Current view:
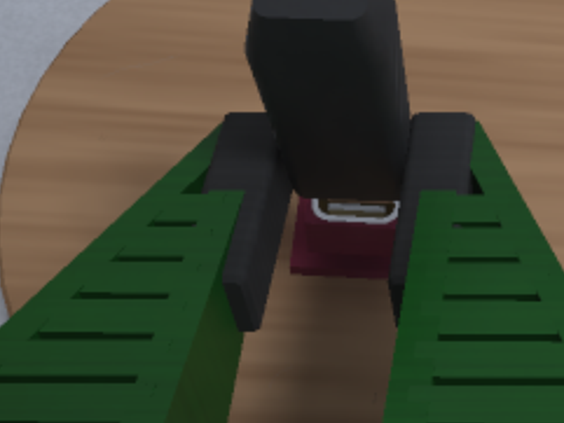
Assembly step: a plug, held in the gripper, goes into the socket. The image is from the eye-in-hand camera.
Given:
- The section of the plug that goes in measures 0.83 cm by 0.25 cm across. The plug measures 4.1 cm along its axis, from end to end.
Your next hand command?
Swing the plug's back end 5 degrees right and 3 degrees away from the camera, pivoting on its tip. Shift the plug 0.5 mm left and 2.8 mm away from the camera. Then slide it straight in.
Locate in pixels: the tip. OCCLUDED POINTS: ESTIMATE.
(361, 193)
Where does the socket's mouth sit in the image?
(356, 204)
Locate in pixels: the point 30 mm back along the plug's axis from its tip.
(328, 54)
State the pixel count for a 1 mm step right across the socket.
8.6
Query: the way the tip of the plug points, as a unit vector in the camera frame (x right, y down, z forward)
[-0.05, 0.48, 0.88]
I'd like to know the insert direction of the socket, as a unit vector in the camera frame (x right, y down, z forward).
[-0.13, 0.52, 0.84]
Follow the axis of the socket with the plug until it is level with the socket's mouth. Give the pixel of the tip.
(362, 225)
